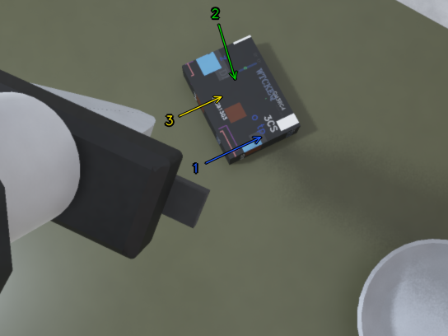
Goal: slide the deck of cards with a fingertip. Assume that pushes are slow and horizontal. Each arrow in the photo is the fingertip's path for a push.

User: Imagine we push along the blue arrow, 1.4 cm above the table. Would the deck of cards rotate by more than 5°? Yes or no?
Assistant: Yes
